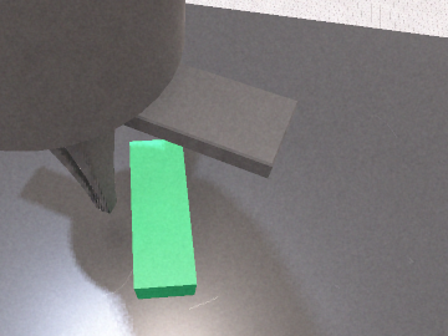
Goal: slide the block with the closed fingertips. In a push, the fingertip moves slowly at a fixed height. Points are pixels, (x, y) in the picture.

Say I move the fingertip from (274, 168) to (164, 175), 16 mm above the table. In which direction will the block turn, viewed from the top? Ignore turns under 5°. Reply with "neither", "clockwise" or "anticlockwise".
anticlockwise
